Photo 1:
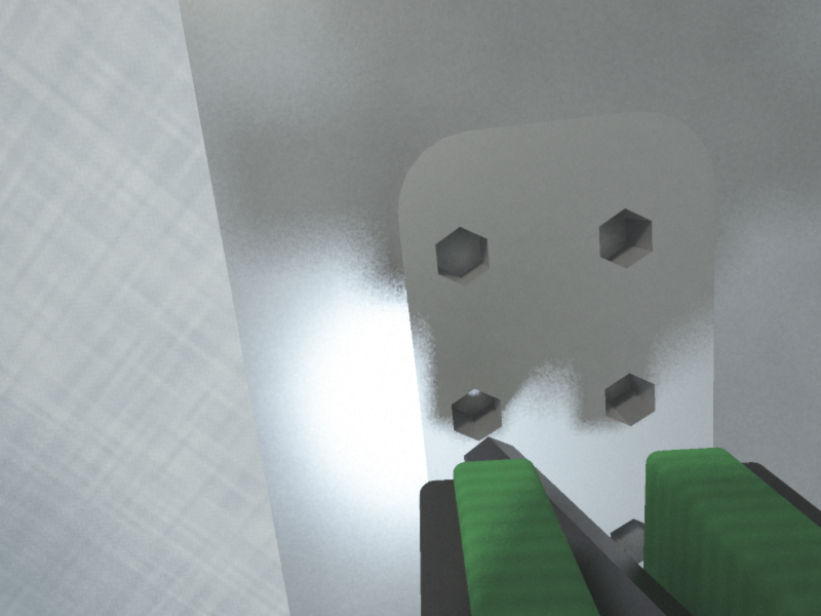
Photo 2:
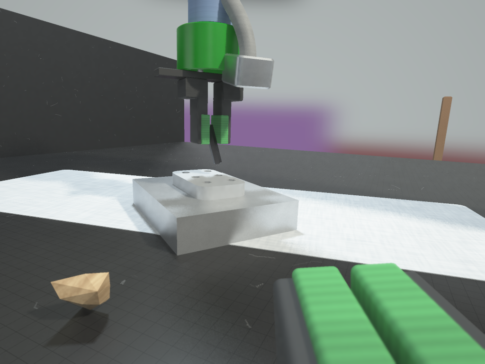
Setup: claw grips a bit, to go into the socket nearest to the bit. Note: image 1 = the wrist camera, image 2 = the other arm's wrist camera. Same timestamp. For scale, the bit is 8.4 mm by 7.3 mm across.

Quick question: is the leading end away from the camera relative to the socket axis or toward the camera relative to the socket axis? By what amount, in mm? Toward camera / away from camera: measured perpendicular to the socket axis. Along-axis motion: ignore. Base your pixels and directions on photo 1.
Away, 2 mm
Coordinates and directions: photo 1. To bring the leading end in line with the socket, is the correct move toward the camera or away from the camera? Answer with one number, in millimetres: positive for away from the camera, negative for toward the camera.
-2
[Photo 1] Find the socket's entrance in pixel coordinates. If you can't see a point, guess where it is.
(476, 415)
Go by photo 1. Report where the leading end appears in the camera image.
(487, 463)
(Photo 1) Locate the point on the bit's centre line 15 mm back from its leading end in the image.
(541, 523)
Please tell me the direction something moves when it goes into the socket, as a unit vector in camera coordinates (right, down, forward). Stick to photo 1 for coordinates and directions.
[0.01, -0.21, 0.98]
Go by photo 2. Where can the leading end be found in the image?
(217, 163)
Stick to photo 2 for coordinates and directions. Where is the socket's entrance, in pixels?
(218, 175)
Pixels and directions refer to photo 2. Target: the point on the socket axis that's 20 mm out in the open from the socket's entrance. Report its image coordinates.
(218, 154)
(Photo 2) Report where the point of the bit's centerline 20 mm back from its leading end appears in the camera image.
(212, 143)
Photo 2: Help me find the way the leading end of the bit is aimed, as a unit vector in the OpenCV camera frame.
[0.21, 0.92, 0.33]
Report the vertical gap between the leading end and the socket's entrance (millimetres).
12 mm
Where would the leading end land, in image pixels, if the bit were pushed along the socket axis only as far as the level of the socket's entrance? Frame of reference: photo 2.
(217, 174)
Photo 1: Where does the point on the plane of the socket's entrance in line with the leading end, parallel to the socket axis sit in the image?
(478, 426)
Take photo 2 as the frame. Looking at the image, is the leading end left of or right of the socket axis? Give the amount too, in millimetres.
Left, 1 mm
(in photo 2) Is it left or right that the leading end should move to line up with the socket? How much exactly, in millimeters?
Right, 1 mm
